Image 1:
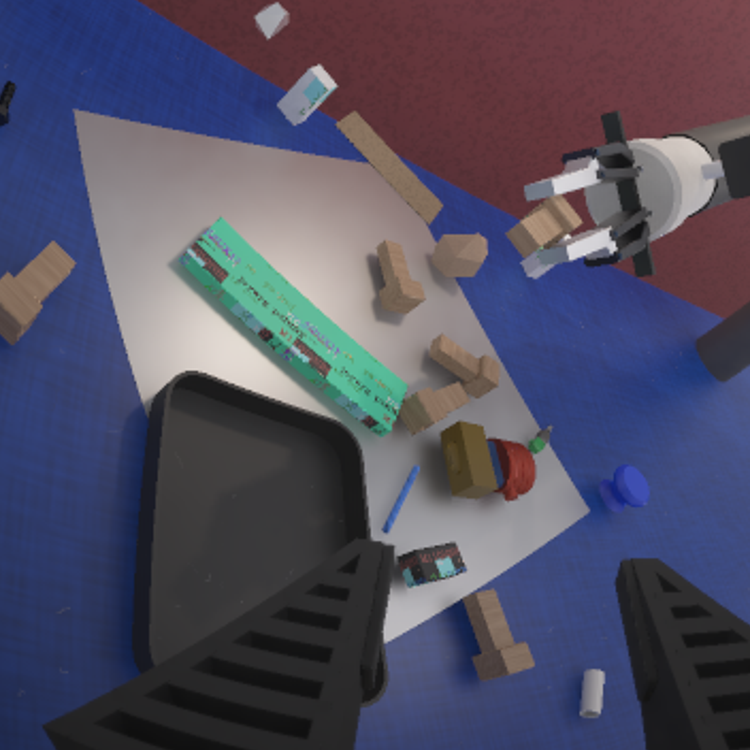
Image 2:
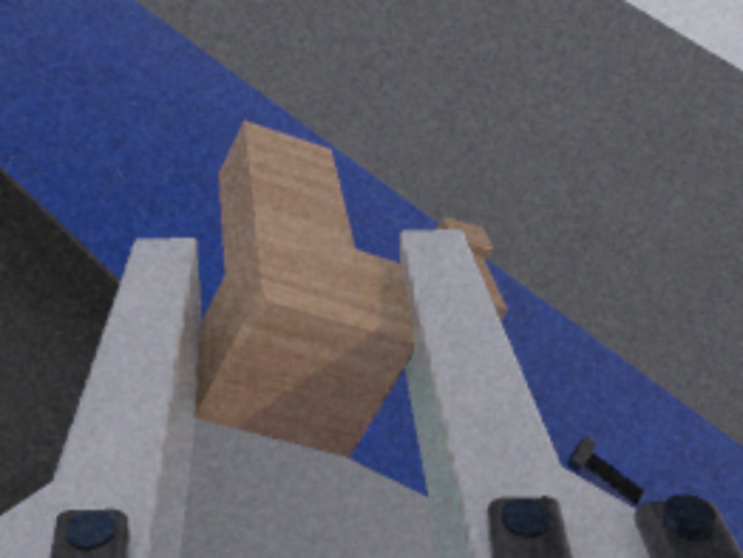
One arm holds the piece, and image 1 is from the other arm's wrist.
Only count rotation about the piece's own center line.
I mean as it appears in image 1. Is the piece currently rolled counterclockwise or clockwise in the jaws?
counterclockwise

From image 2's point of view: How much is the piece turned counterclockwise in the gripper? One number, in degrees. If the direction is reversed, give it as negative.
-26
